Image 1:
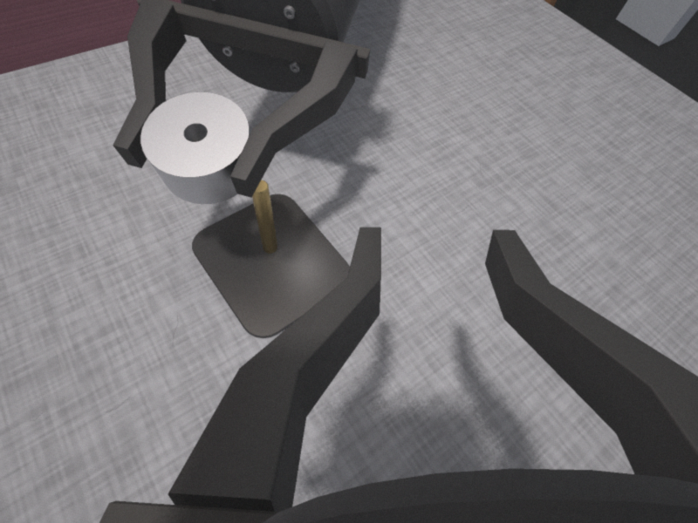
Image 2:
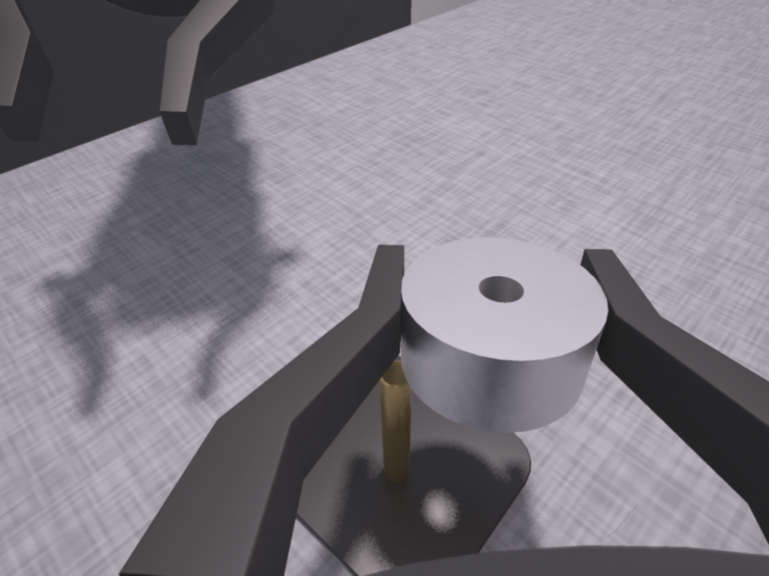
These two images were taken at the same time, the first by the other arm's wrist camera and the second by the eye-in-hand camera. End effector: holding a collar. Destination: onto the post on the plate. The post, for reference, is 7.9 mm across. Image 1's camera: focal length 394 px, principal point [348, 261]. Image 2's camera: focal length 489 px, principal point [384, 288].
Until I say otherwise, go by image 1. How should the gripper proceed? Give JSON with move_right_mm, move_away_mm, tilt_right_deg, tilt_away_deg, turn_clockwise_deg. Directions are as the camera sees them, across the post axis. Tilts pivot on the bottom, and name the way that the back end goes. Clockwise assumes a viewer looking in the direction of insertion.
{"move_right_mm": 17.7, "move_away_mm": -11.4, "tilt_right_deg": 4, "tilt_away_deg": 7, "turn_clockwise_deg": 0}
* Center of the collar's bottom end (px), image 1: [210, 163]
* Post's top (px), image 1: [259, 185]
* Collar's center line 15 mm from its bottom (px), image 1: [199, 140]
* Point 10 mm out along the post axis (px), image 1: [256, 169]
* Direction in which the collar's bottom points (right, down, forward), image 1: [-0.05, 0.37, 0.93]
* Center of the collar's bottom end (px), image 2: [490, 359]
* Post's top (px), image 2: [395, 372]
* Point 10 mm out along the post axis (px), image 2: [395, 346]
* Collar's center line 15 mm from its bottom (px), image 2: [498, 306]
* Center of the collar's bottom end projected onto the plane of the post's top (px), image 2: [486, 376]
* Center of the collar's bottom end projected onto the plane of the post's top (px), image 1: [213, 174]
